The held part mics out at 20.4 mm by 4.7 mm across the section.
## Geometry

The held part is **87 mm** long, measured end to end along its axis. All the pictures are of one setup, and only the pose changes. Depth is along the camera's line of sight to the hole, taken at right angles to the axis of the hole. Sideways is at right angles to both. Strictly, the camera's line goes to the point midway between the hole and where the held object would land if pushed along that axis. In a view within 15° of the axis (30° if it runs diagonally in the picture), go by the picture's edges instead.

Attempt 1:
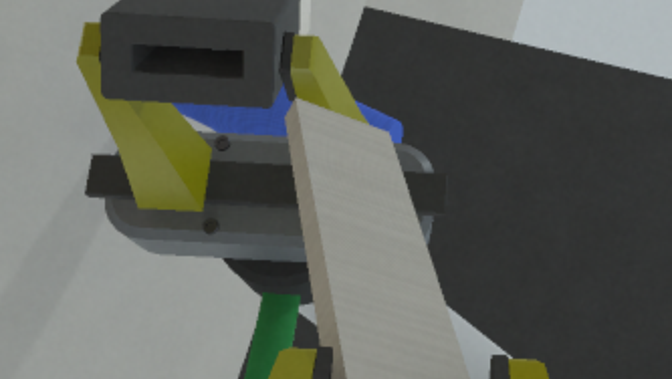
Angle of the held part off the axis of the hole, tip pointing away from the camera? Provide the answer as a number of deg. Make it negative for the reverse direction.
-3

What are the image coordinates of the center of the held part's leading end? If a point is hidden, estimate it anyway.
(337, 124)

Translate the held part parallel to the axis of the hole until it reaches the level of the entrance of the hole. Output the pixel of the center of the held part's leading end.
(339, 119)

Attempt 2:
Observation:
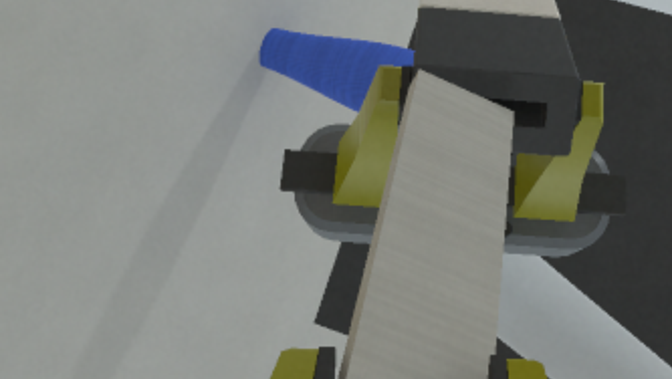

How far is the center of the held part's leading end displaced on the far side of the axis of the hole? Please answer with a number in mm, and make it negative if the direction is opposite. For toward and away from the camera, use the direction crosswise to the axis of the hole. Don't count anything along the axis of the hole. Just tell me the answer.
-5

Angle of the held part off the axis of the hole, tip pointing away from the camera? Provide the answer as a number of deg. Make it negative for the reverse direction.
-10

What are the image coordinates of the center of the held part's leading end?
(461, 98)

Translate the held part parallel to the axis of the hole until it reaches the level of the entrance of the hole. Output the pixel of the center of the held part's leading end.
(461, 89)

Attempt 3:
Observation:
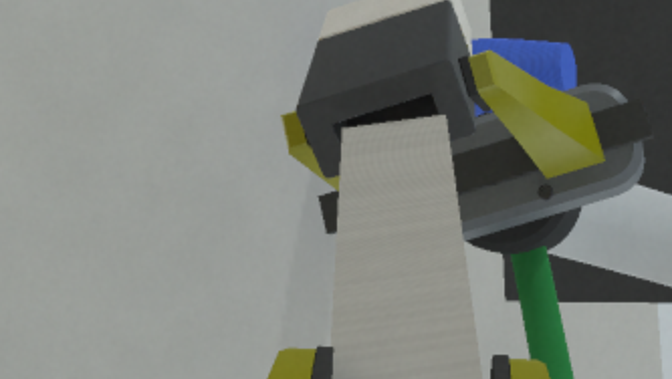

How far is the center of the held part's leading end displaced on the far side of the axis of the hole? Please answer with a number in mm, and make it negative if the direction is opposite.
-1

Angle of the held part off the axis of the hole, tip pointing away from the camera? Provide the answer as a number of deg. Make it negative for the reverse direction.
-2

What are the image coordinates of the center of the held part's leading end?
(395, 131)

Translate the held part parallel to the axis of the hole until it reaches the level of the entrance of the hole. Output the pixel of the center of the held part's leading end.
(397, 116)
